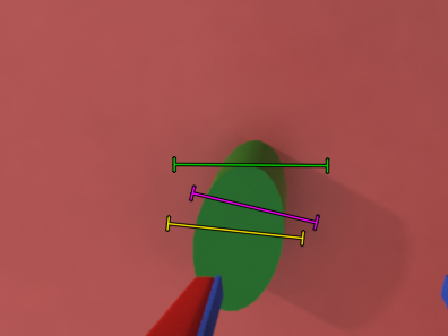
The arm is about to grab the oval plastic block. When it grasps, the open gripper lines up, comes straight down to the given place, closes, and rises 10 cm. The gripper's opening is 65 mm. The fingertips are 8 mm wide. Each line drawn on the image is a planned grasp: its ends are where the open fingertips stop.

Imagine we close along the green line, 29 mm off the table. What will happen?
It slips out as the fingers close.
